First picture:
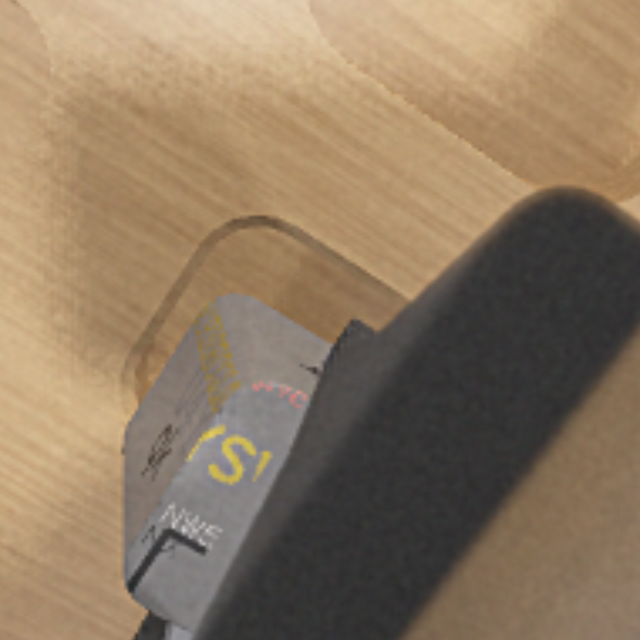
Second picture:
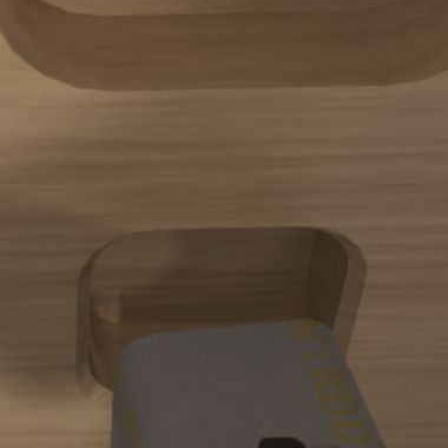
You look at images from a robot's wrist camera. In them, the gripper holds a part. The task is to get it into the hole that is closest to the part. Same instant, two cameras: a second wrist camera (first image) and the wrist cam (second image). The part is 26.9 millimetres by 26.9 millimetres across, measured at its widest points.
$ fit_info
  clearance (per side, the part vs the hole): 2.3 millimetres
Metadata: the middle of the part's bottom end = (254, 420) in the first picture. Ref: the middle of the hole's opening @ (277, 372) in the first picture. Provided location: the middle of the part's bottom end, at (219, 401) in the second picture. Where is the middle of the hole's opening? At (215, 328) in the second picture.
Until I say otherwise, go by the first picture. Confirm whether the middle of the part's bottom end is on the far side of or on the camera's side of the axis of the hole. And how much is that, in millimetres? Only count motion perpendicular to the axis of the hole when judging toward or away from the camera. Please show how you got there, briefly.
The first picture: leading end at (254, 420), hole at (277, 372)
The second picture: leading end at (219, 401), hole at (215, 328)
Let g be the gap along the axis, d the offset away from the first picture's camera, and s the offset to the right in the first picture
s ≈ -3.0 mm
In the first picture it looks 5.9 mm out along the axis: 0.3 g + 0.95 d + 0.03 s = 5.9
In the second picture it looks 8.8 mm out along the axis: 0.77 g + 0.59 d - 0.23 s = 8.8
Solving: g = 7.5 mm, d = 3.9 mm
So: 3.9 mm to the far side

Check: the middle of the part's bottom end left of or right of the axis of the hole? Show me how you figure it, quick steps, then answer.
Leading end at (254, 420), hole at (277, 372)
Gap along the axis ≈ 7.4 mm
Pushed straight in, it lands at (254, 401)
Its miss has a component of 22.7 px left
Scale that way ≈ 7.64 px/mm
Offset = 22.7 / 7.64 = 3.0 mm
So: Left

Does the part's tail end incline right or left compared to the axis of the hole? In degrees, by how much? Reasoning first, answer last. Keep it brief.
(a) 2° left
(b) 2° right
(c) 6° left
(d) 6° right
Leading end at (254, 420)
10 mm back along its center line: (262, 449)
If it were straight, that would be at (253, 449)
The difference has a component of 9.2 px right
At about 8.48 px/mm, that's 9.2 / 8.48 = 1.1 mm
Its tail end leans asin(1.1 / 10) = 6° that way, so its leading end points left
So: d

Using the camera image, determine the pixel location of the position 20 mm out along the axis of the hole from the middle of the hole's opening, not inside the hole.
(279, 424)

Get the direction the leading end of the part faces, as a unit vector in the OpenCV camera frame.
[-0.11, -0.30, 0.95]

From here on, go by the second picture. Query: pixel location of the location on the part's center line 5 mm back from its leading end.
(229, 435)

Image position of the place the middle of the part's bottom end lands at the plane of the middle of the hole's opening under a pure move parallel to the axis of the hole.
(210, 354)

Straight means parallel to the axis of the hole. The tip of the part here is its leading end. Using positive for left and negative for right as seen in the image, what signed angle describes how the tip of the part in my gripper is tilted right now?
6°

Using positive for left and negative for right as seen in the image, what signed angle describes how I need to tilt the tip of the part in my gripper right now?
-6°

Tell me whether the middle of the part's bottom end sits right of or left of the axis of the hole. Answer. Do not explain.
Left

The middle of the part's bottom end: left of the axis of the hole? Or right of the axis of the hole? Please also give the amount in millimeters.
1.3 mm left
